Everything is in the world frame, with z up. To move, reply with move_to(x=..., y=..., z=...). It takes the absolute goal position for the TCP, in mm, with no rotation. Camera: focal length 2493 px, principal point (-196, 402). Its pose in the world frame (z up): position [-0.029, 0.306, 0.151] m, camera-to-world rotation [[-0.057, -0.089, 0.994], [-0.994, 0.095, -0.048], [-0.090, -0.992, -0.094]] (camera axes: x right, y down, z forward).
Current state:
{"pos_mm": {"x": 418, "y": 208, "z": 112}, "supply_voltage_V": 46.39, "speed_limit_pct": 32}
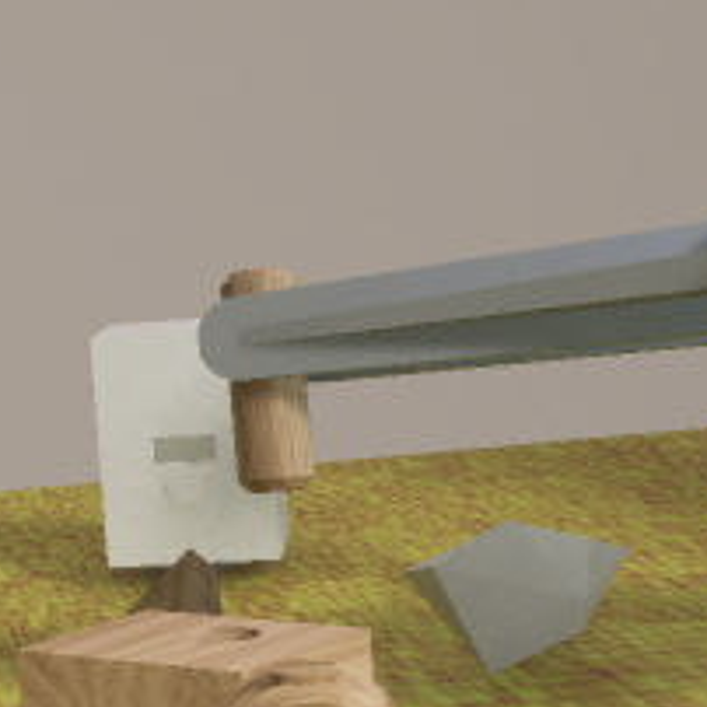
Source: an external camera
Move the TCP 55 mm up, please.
move_to(x=418, y=208, z=167)
